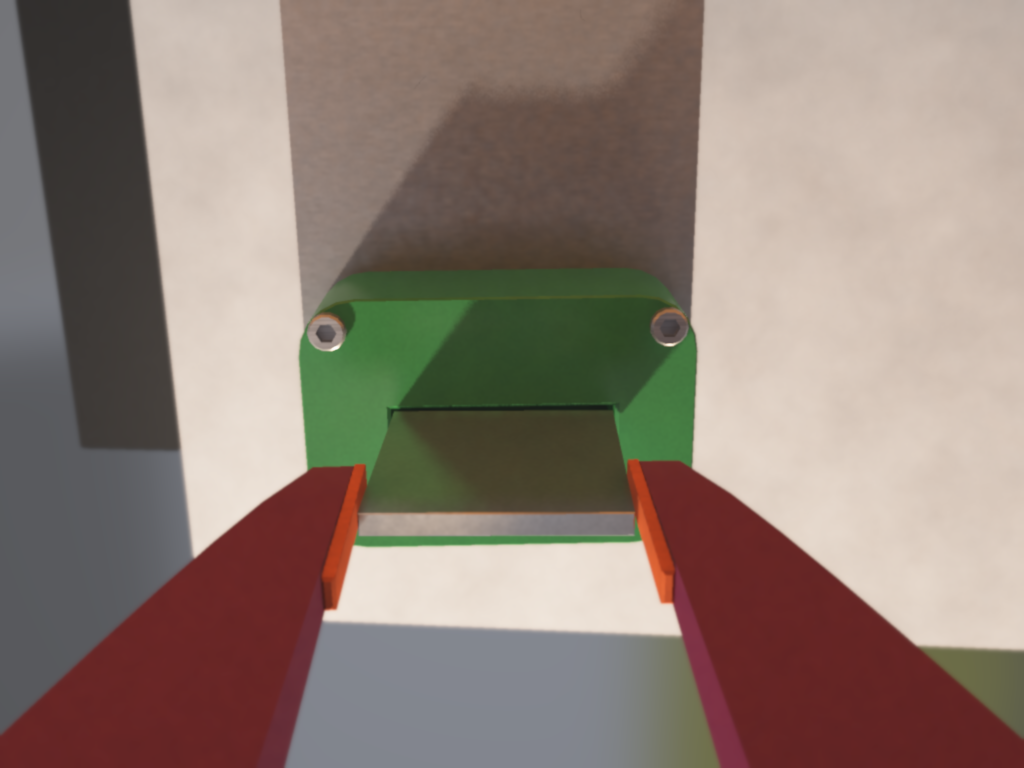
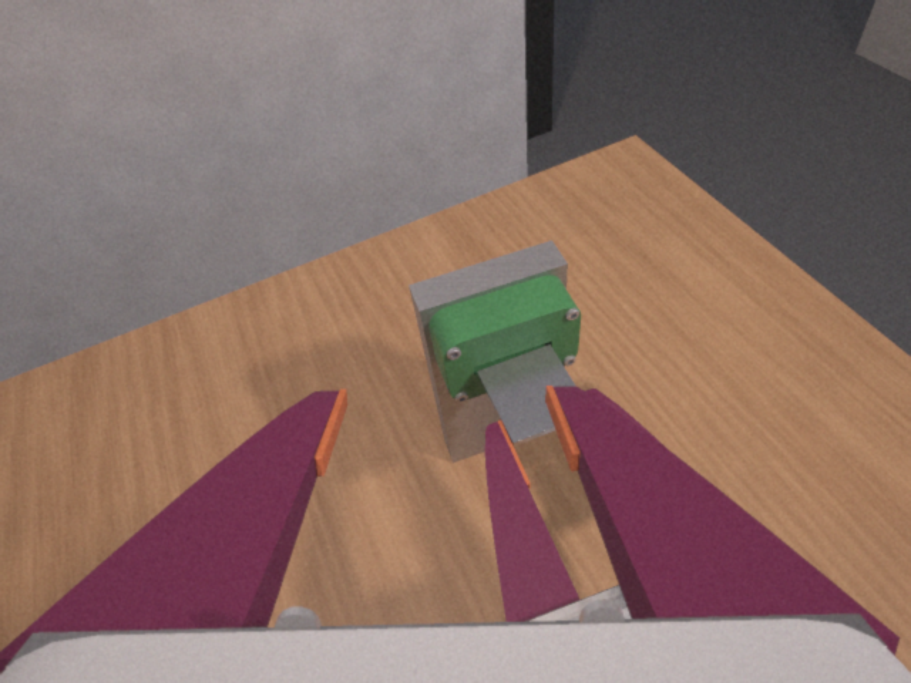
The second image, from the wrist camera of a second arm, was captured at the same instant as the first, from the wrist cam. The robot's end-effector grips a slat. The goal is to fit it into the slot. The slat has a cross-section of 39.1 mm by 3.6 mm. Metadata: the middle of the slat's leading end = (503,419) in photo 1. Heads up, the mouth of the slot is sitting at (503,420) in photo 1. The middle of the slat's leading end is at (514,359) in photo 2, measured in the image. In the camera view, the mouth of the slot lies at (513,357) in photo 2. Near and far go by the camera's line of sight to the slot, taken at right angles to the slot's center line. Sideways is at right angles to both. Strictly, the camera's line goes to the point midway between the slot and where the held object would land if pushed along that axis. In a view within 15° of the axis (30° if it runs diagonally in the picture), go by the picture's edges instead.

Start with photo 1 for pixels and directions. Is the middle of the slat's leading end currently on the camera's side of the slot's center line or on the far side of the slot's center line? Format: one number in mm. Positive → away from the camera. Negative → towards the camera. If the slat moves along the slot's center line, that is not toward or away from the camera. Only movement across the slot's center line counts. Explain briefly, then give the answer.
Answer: Photo 1: leading end at (503,419), slot at (503,420)
Photo 2: leading end at (514,359), slot at (513,357)
Let g be the gap along the axis, d the offset away from photo 1's camera, and s the offset to the right in photo 1
s ≈ 0.0 mm
In photo 1 it looks -0.2 mm out along the axis: 0.34 g + 0.94 d = -0.2
In photo 2 it looks 1.0 mm out along the axis: 0.82 g - 0.55 d - 0.13 s = 1.0
Solving: g = 0.9 mm, d = -0.5 mm
Answer: -0.5
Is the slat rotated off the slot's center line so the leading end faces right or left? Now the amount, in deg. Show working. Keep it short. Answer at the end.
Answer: Leading end at (503,419)
30 mm back along its center line: (498,486)
If it were straight, that would be at (505,486)
The difference has a component of 7.1 px left
At about 6.54 px/mm, that's 7.1 / 6.54 = 1.1 mm
Its tail end leans asin(1.1 / 30) = 2° that way, so its leading end points right
Answer: right, 2°
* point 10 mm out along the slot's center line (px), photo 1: (504,440)
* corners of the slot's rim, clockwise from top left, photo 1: (390,409), (615,406), (615,431), (391,435)
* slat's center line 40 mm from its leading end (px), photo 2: (549,423)
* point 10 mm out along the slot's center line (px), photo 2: (521,373)
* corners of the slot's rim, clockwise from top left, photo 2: (474,367), (551,342), (551,348), (475,373)
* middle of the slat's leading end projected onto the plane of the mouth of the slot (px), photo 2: (513,358)
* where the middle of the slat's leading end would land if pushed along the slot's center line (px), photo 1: (503,418)
